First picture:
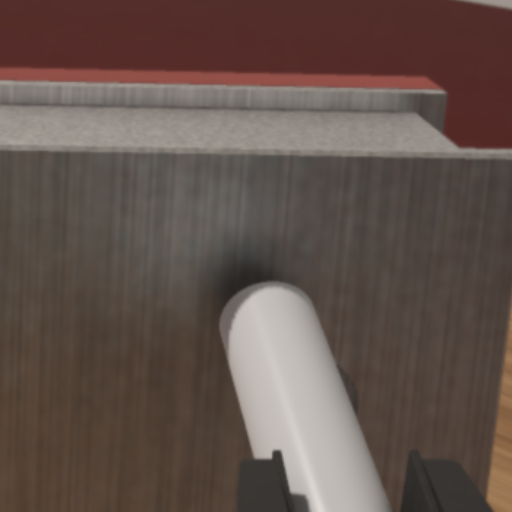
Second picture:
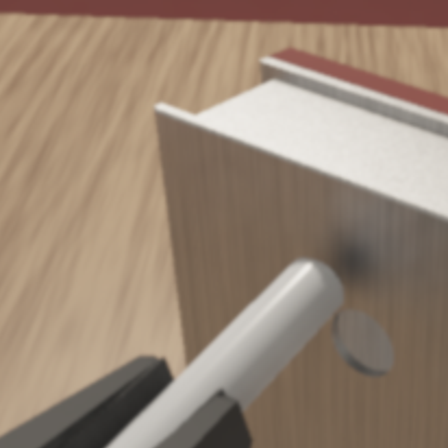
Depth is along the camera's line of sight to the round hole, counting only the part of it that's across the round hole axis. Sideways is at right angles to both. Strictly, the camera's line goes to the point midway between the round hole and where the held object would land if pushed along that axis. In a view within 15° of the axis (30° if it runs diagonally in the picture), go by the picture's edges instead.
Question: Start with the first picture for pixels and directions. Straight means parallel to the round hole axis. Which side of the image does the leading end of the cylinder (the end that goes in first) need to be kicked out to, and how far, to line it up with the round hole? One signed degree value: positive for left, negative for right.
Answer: 6°

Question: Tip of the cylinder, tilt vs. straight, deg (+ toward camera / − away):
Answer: 11°

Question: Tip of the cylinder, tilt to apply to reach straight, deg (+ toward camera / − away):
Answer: -11°

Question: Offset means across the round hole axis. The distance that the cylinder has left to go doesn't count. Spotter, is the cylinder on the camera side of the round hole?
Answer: Yes
